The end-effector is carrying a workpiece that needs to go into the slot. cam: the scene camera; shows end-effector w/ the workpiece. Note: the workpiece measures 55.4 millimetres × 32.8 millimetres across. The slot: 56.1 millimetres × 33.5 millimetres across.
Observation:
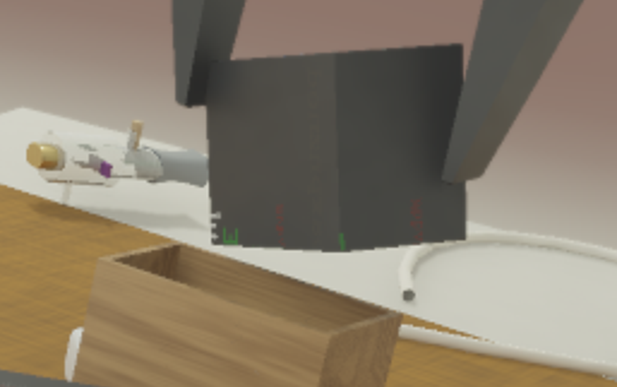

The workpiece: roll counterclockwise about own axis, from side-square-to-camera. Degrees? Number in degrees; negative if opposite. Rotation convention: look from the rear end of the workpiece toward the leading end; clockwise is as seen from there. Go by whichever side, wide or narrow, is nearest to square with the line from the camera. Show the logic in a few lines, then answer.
Across its leading end, its midline runs from [273, 248] to [395, 236]
Square to the camera, that would run from [262, 246] to [408, 238]
So it's rolled about 33° counterclockwise
=> 33
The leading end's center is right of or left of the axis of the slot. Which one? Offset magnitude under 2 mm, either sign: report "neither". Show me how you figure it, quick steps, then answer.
Leading end at [334, 242], slot at [250, 285]
Gap along the axis ≈ 11.9 mm
Pushed straight in, it lands at [322, 291]
Its miss has a component of 71.8 px right
Scale that way ≈ 4.39 px/mm
Offset = 71.8 / 4.39 = 16.4 mm
=> right
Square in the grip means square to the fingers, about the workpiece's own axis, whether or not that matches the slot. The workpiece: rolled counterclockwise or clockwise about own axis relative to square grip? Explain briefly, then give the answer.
Across its leading end, its midline runs from [273, 248] to [395, 236]
Square in the fingers, that would run from [302, 249] to [365, 236]
So it's rolled about 32° clockwise
=> clockwise
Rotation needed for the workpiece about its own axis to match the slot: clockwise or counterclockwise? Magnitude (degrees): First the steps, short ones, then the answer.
Across its leading end, its midline runs from [273, 248] to [395, 236]
Matched to the slot, that would run from [302, 249] to [365, 236]
So it's rolled about 32° clockwise
=> counterclockwise, 32 degrees
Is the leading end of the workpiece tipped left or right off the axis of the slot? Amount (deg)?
right, 15 degrees
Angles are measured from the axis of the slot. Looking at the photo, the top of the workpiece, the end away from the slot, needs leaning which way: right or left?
right
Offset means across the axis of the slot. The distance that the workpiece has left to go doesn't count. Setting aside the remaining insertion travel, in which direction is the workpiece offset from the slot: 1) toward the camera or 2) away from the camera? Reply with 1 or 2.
2
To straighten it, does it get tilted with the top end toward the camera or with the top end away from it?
Top toward
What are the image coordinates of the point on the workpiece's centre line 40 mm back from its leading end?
[329, 67]
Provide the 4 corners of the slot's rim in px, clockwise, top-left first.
[110, 259], [181, 243], [391, 312], [326, 331]
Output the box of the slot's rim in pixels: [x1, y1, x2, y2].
[110, 243, 391, 331]
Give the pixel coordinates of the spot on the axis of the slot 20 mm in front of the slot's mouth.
[270, 202]
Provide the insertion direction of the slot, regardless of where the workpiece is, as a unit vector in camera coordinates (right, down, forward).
[-0.15, 0.92, 0.36]
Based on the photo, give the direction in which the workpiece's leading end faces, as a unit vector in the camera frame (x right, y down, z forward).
[0.07, 0.98, 0.17]
